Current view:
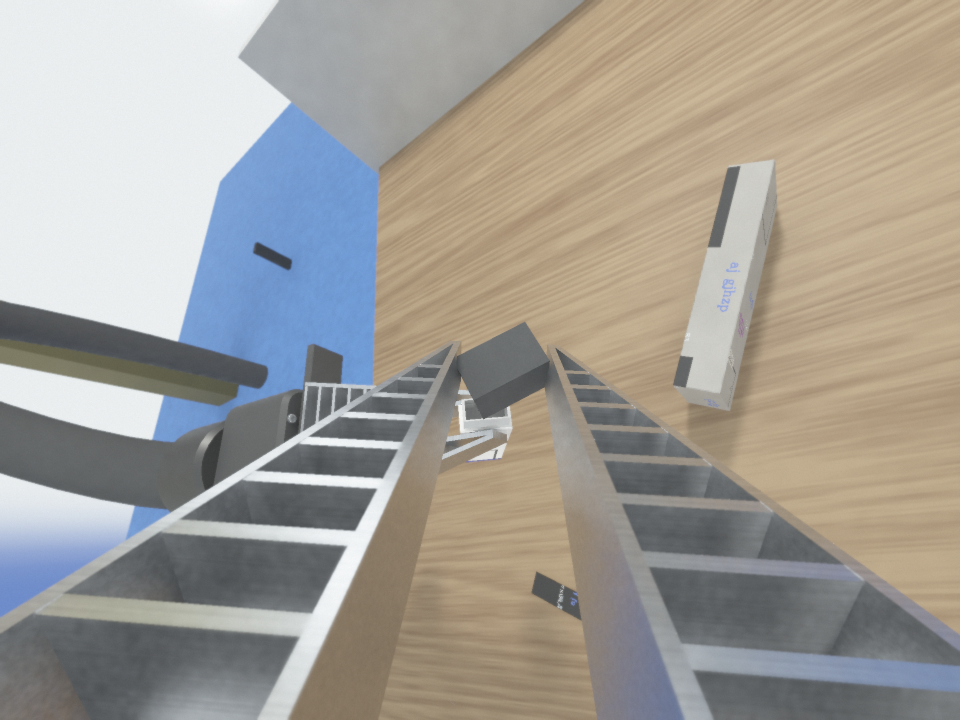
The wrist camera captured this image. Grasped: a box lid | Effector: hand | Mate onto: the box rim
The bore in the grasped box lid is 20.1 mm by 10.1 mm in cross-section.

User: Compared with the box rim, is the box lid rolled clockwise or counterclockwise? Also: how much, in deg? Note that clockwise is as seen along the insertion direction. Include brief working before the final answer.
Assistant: Across its leading end, its midline runs from (473, 401) to (536, 368)
Matched to the box rim, that would run from (470, 389) to (541, 380)
So it's rolled about 21° counterclockwise
Answer: Counterclockwise, 21°
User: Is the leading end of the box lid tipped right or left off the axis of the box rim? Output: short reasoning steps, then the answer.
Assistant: Leading end at (505, 384)
20 mm back along its center line: (501, 363)
If it were straight, that would be at (510, 362)
The difference has a component of 9.3 px left
At about 3.31 px/mm, that's 9.3 / 3.31 = 2.8 mm
Its rear end leans asin(2.8 / 20) = 8° that way, so its leading end points right
Answer: Right
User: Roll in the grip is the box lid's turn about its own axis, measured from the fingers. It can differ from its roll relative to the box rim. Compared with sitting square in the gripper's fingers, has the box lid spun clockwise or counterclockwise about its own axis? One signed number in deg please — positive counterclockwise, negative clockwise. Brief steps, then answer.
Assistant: Across its leading end, its midline runs from (473, 401) to (536, 368)
Square in the fingers, that would run from (470, 384) to (541, 385)
So it's rolled about 30° counterclockwise
Answer: 30
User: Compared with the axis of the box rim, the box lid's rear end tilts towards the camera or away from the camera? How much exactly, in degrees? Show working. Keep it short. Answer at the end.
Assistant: Leading end at (505, 384)
20 mm back along its center line: (501, 363)
If it were straight, that would be at (510, 362)
The difference has a component of 2.6 px towards the camera
At about 3.03 px/mm, that's 2.6 / 3.03 = 0.9 mm
Its rear end leans asin(0.9 / 20) = 3° that way, so its leading end points away from the camera
Answer: Towards, 3°
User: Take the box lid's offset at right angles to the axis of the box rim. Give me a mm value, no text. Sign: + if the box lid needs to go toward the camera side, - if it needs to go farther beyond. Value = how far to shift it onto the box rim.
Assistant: 1.4
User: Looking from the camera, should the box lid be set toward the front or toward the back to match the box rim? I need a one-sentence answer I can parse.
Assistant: It should be set toward the front.
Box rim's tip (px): (486, 408)
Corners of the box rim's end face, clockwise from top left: (461, 399), (508, 395), (511, 417), (463, 421)
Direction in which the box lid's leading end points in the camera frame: [0.13, 0.38, 0.92]
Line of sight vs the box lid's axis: 19°
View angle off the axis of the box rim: 17°
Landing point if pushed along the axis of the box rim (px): (500, 407)
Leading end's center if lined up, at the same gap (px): (488, 385)
